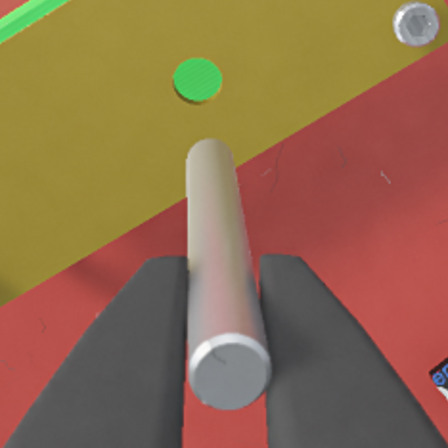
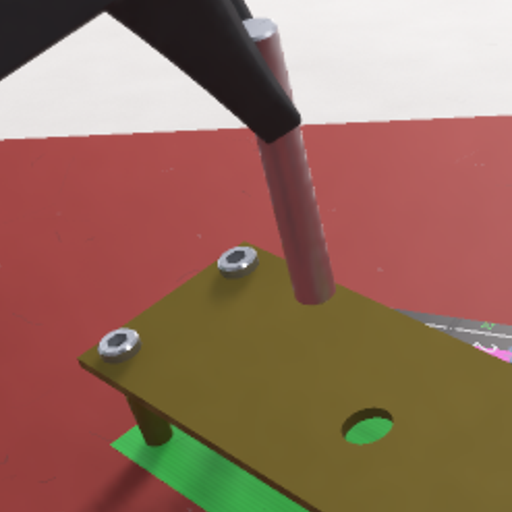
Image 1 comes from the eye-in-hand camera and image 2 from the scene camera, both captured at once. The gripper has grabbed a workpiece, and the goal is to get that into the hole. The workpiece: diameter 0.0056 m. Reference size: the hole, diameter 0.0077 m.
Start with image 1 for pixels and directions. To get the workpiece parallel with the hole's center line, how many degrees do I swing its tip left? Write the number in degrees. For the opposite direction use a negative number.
-2
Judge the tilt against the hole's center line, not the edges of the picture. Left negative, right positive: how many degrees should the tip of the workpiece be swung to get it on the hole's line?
2°
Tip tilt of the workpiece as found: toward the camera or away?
As found, the tip is tilted 4° away from the camera.
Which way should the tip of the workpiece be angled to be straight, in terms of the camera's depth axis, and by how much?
Toward the camera, 4°
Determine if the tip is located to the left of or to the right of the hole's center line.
right
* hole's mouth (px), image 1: (197, 81)
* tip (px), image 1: (210, 159)
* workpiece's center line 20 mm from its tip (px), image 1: (217, 237)
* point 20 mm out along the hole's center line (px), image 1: (192, 133)
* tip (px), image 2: (315, 294)
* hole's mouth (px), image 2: (367, 425)
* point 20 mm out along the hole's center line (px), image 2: (331, 316)
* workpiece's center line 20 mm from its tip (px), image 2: (286, 168)
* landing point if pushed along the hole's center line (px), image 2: (363, 437)
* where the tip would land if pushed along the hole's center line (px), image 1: (212, 87)
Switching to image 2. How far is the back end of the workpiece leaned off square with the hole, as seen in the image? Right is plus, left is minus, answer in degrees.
4°
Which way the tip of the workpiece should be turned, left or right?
It should be turned to the right.
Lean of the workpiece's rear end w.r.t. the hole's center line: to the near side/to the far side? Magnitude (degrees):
3° to the near side
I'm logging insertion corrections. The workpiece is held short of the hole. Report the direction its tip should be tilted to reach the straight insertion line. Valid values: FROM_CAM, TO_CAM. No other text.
TO_CAM
